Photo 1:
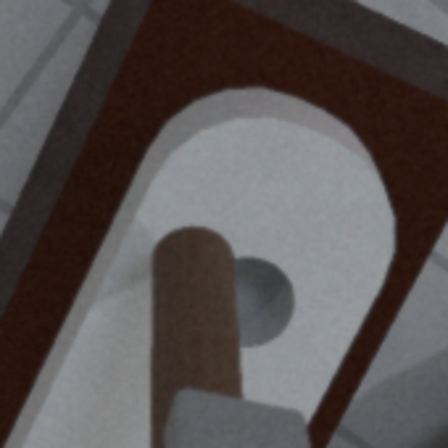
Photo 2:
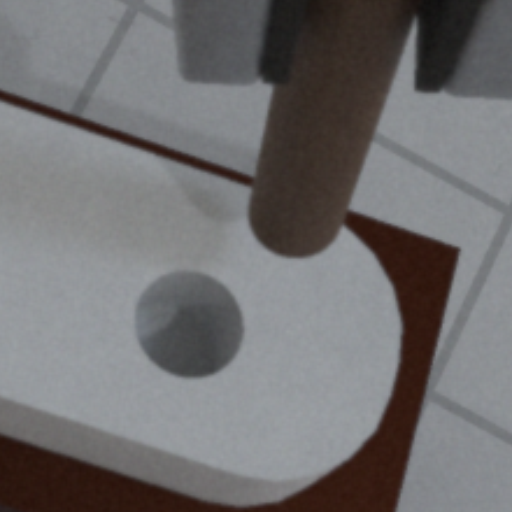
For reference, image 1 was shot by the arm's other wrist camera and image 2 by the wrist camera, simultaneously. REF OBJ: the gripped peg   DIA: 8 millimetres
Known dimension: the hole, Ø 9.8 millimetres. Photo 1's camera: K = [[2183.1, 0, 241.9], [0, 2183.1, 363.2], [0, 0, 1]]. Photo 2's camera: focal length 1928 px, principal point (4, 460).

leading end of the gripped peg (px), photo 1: (192, 262)
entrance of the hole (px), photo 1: (246, 302)
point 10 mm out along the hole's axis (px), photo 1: (254, 339)
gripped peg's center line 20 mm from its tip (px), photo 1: (196, 380)
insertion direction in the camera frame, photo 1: [-0.07, -0.38, 0.92]
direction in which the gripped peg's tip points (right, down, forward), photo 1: [-0.03, -0.55, 0.83]
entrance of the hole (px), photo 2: (189, 324)
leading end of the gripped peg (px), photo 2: (295, 213)
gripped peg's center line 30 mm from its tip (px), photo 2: (338, 58)
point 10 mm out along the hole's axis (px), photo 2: (219, 288)
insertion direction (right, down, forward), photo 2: [-0.16, 0.22, 0.96]
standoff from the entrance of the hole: 9.6 mm
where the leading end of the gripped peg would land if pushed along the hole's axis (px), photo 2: (262, 251)
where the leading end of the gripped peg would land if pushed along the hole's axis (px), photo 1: (188, 229)
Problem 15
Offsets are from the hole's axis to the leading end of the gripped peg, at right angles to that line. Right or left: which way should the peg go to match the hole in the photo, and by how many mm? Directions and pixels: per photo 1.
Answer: Right, 4.5 mm
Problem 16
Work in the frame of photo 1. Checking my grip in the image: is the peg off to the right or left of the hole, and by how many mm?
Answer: Left, 4.5 mm
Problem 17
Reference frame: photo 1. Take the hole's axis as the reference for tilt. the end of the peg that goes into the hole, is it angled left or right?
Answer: right
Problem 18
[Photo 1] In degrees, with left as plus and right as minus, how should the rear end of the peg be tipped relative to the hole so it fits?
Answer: -4°
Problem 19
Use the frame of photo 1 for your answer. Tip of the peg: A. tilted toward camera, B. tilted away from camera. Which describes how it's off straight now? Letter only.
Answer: A
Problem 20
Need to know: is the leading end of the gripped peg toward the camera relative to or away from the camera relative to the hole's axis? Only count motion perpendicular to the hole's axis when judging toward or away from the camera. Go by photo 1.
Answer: toward
